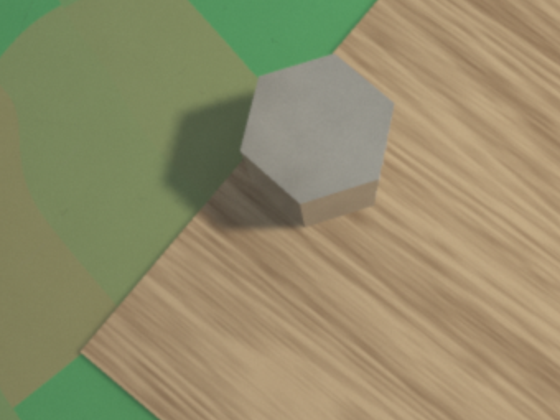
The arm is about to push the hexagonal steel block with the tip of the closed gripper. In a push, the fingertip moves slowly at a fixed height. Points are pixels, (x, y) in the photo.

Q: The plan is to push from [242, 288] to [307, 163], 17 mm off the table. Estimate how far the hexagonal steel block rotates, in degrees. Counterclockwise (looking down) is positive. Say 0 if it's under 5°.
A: 0
